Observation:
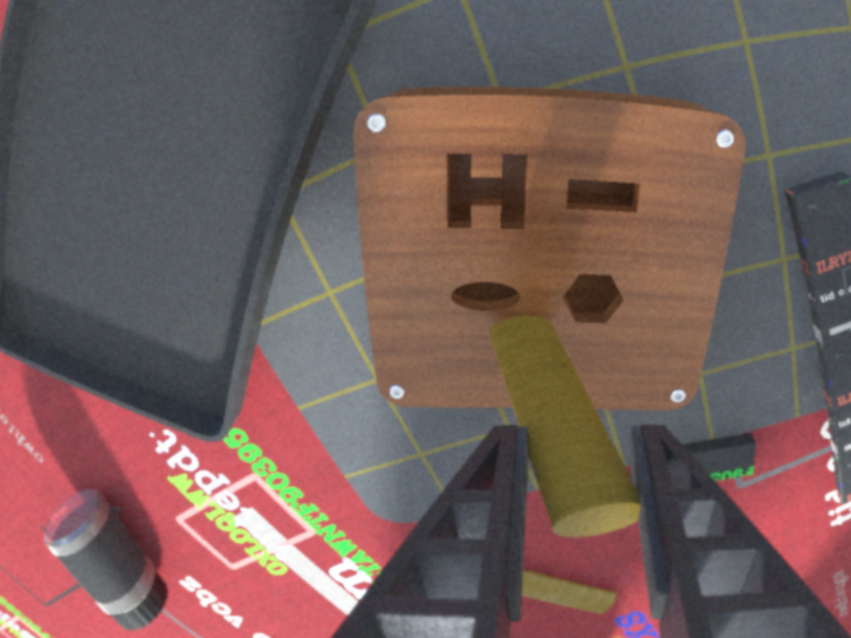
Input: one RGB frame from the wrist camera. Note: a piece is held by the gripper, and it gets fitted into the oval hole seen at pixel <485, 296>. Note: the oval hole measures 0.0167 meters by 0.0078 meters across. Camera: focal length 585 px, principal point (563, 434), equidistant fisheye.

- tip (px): (520, 328)
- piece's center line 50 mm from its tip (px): (575, 460)
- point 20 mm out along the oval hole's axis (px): (480, 335)
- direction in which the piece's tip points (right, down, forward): [-0.25, -0.61, 0.76]
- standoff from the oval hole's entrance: 2.8 mm
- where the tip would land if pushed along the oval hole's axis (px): (520, 323)
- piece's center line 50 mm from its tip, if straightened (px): (522, 464)
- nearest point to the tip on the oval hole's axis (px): (484, 301)

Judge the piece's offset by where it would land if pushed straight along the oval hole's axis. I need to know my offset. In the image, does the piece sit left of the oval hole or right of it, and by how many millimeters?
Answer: Right of it, 8.9 mm

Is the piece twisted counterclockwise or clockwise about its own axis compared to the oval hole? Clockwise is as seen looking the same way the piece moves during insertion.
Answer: counterclockwise

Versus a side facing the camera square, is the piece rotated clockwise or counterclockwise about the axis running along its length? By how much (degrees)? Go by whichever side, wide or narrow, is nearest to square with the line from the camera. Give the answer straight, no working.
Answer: clockwise, 18 degrees

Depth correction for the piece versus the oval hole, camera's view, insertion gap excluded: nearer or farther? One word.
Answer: nearer

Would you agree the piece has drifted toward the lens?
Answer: No
